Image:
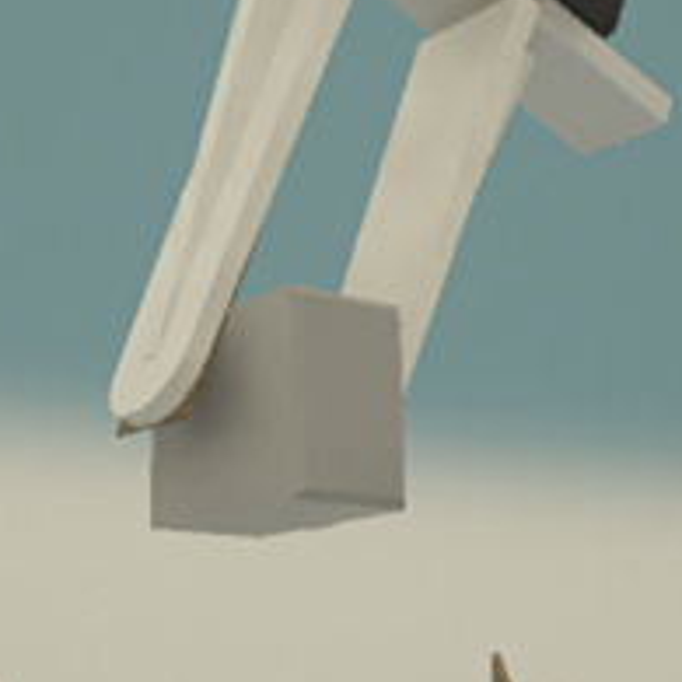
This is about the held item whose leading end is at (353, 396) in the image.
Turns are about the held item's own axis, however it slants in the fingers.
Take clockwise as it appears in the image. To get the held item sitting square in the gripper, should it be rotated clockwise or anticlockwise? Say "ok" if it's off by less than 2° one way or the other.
clockwise
